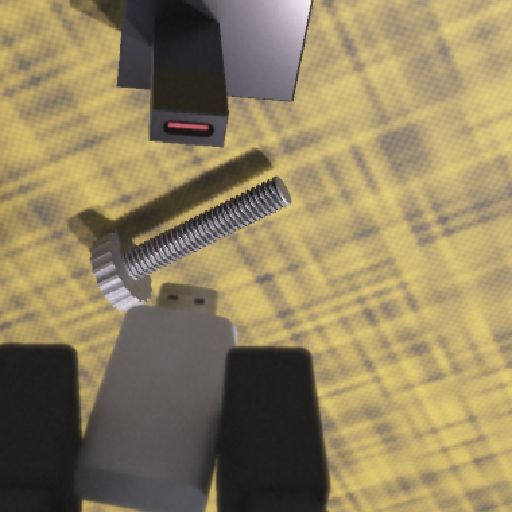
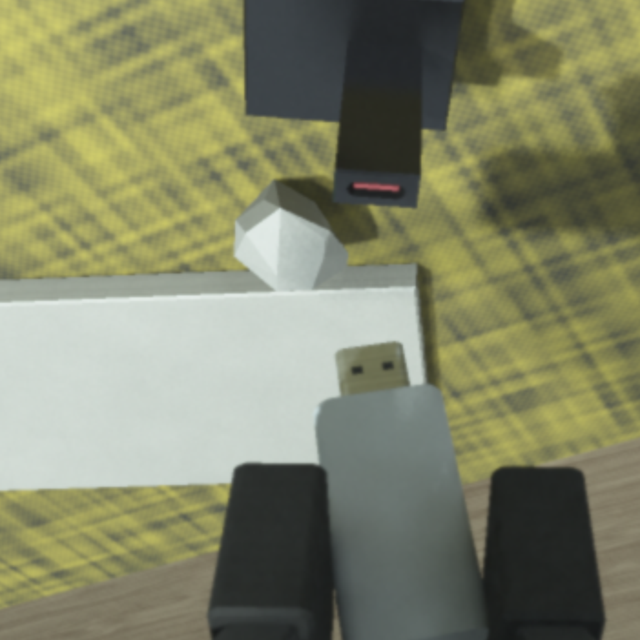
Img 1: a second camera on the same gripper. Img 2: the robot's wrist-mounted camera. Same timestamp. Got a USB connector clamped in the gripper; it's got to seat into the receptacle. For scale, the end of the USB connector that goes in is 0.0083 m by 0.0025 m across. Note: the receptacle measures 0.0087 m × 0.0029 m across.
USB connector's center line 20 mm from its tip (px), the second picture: [395, 509]
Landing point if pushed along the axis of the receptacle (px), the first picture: [185, 152]
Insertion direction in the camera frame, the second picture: [0.00, -0.65, 0.76]

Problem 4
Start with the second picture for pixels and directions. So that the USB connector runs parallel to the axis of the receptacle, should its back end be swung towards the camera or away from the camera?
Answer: Towards

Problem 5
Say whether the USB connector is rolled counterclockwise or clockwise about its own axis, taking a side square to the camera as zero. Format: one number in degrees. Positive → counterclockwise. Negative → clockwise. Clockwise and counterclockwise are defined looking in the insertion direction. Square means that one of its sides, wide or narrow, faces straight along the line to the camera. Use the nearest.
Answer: -4
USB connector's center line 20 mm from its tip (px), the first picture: [162, 396]
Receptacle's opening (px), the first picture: [188, 128]
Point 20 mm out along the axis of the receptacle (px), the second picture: [370, 295]
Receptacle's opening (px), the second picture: [376, 190]
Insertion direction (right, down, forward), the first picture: [0.00, -0.49, 0.87]

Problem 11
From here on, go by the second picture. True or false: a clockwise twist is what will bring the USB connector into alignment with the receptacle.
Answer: True
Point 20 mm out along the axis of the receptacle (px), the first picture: [191, 205]
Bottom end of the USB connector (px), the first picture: [189, 291]
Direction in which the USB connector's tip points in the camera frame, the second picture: [-0.18, -0.71, 0.68]
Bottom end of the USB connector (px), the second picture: [368, 349]

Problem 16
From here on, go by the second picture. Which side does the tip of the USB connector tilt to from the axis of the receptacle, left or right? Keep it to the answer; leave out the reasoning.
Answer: Left

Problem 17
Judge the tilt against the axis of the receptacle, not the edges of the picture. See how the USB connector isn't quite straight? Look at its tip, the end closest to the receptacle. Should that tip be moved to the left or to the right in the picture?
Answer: Right
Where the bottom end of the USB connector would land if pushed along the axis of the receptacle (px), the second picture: [378, 166]
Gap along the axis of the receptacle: 33 mm

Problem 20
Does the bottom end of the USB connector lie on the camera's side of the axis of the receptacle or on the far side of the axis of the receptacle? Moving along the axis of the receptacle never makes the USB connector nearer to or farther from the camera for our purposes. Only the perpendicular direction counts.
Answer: Camera's side

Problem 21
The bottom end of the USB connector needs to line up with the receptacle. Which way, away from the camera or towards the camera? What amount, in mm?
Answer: 5 mm away

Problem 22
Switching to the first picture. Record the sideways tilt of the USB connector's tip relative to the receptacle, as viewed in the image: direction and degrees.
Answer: Right, 10°

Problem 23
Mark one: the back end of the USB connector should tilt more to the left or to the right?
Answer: right

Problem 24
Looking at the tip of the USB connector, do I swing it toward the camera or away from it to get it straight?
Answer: Toward

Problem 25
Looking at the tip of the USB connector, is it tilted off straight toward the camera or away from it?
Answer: Away
